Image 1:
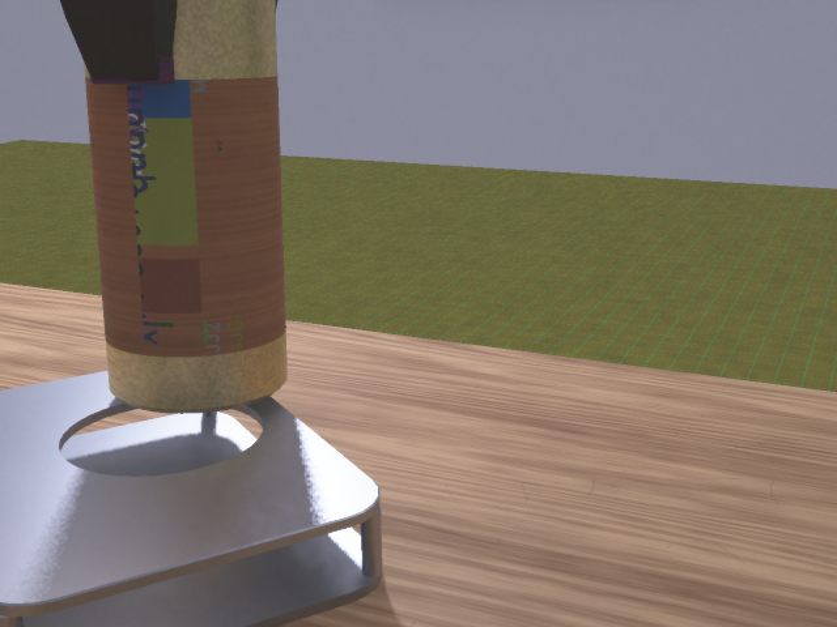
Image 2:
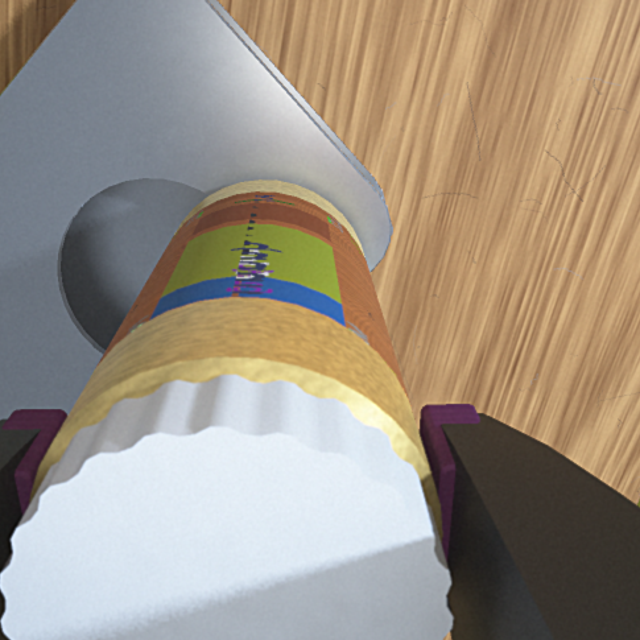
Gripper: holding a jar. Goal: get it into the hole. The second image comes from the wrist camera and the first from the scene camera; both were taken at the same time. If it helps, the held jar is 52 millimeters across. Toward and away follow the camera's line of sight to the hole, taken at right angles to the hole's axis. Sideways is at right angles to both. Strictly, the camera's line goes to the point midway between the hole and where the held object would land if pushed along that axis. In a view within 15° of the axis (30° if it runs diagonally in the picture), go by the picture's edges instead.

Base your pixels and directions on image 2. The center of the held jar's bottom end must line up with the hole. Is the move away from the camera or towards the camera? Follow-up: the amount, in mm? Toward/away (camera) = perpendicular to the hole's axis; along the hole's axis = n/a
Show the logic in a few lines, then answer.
Image 2: leading end at [267, 280], hole at [160, 283]
Image 1: leading end at [200, 386], hole at [162, 432]
Let g be the gap along the axis, d the offset away from image 2's camera, and s the offset to the right in image 2
s ≈ 24.5 mm
In image 2 it looks -16.6 mm out along the axis: 0.37 g + 0.92 d - 0.15 s = -16.6
In image 1 it looks 12.5 mm out along the axis: 0.92 g - 0.32 d + 0.22 s = 12.5
Solving: g = 2.5 mm, d = -15.1 mm
Answer: 15.1 mm away

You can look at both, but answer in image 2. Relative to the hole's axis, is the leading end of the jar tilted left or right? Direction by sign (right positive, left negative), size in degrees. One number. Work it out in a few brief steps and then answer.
Leading end at [267, 280]
50 mm back along its center line: [258, 356]
If it were straight, that would be at [246, 355]
The difference has a component of 11.1 px right
At about 5.0 px/mm, that's 11.1 / 5.0 = 2.2 mm
Its tail end leans asin(2.2 / 50) = 3° that way, so its leading end points left
Answer: -3

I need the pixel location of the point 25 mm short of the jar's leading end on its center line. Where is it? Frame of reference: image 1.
[195, 305]

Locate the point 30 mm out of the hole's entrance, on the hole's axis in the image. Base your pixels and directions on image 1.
[153, 328]

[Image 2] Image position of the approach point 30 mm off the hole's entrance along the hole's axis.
[132, 323]

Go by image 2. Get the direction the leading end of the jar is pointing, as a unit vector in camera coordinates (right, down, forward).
[-0.02, -0.44, 0.90]

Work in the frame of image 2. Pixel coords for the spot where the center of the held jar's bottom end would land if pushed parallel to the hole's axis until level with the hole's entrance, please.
[267, 277]

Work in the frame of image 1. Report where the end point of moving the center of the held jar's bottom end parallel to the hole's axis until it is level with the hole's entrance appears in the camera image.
[200, 393]

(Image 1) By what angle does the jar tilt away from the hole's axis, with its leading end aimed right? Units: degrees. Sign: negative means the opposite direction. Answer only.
-1

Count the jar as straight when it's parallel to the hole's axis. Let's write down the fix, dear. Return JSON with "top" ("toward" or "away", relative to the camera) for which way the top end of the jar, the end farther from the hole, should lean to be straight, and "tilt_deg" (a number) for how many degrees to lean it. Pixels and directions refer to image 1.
{"top": "toward", "tilt_deg": 2}

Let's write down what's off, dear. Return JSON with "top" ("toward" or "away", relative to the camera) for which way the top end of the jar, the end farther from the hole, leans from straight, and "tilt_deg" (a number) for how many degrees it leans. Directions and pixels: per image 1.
{"top": "away", "tilt_deg": 2}
